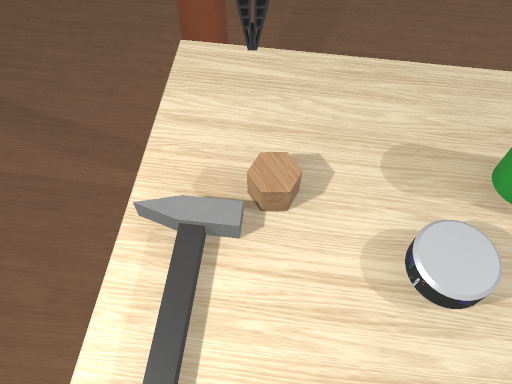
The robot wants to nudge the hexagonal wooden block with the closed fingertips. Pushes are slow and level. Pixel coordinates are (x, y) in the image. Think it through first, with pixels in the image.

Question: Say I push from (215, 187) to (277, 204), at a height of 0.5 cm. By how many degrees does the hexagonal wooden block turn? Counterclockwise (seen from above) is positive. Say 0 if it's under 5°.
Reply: Center of mass: (273, 182)
Looking along the push, its line passes 1.8 cm right of the center of mass.
Pushing on the right turns it counterclockwise.
Answer: 42
